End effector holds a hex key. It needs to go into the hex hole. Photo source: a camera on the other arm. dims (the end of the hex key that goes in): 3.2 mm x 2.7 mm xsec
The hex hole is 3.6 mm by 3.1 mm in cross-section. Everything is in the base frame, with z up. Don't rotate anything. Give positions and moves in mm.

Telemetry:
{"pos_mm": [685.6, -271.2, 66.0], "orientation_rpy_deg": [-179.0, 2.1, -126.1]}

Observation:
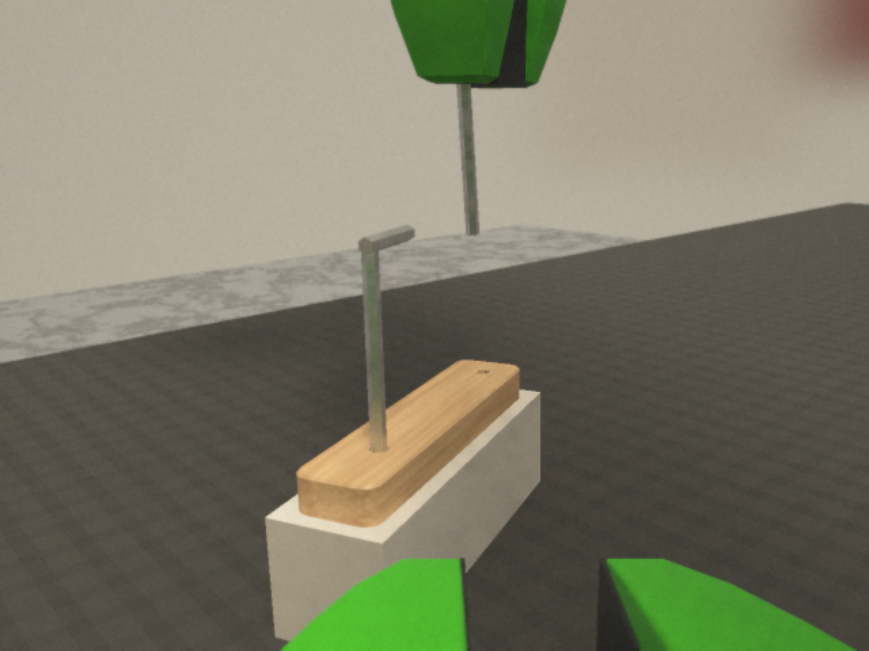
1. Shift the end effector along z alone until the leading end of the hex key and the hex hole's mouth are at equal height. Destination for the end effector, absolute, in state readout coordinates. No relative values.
[685.6, -271.2, 33.0]

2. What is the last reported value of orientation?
[-179.0, 2.1, -126.1]

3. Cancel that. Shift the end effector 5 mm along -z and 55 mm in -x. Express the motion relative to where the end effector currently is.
[-55.0, 0.0, -5.0]
